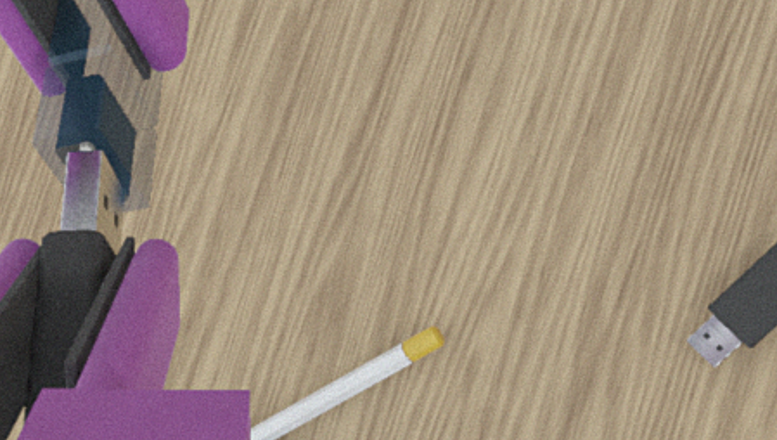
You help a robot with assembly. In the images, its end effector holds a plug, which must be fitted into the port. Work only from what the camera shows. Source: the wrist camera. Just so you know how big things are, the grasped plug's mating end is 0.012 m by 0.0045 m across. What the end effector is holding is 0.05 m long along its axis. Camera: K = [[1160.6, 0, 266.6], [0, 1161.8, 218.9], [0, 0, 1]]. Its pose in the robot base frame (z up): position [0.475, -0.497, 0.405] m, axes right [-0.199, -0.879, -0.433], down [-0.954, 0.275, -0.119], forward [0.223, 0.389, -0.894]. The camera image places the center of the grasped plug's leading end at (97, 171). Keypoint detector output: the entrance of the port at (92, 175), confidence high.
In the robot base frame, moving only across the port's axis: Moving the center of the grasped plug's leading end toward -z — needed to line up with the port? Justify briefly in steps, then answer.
Move to the right ≈ -0.5 mm, along [-0.29, -0.76, -0.57]
Move further from the camera ≈ 3.3 mm, along [-0.35, 0.64, -0.68]
z: -0.5 × -0.57 + 3.3 × -0.68 = -2.0 mm
So: Yes

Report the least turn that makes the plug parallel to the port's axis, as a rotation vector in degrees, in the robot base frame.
[2, 11, 5]

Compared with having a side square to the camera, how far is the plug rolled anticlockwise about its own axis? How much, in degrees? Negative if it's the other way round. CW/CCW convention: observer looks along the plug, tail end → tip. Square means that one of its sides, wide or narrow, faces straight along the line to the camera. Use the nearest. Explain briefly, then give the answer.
Across its tip, its midline runs from (79, 172) to (114, 171)
Square to the camera, that would run from (79, 170) to (114, 173)
So it's rolled about 17° anticlockwise
So: 17

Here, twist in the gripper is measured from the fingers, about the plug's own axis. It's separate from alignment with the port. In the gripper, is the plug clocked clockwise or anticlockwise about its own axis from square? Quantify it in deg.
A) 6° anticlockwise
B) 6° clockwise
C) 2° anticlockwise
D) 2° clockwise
A

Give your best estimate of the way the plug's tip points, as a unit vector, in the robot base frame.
[0.96, -0.10, -0.27]

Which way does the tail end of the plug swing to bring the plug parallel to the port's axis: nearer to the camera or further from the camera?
Nearer

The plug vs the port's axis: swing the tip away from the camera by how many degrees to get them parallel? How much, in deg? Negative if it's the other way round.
12

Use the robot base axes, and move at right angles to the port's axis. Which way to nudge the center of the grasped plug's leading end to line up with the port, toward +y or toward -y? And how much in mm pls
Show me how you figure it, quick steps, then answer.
Move to the right ≈ -0.5 mm, along [-0.29, -0.76, -0.57]
Move further from the camera ≈ 3.3 mm, along [-0.35, 0.64, -0.68]
y: -0.5 × -0.76 + 3.3 × 0.64 = 2.5 mm
So: +y, 2.5 mm

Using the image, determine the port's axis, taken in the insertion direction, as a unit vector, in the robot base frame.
[0.89, 0.00, -0.45]

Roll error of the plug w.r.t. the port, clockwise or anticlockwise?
Clockwise

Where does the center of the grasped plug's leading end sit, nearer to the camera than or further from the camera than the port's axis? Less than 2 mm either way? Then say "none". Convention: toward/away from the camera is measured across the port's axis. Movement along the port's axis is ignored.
Nearer

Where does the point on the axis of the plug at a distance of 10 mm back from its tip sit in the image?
(91, 243)

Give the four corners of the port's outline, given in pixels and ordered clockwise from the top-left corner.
(52, 149), (90, 141), (130, 200), (94, 207)

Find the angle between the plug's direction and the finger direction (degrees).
50°

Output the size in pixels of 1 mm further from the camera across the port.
4.8

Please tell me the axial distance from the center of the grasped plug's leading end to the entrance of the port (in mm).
2.0 mm

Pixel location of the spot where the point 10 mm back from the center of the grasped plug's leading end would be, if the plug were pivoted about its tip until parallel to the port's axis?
(88, 234)

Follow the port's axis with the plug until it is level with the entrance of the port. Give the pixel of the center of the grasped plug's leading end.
(98, 160)
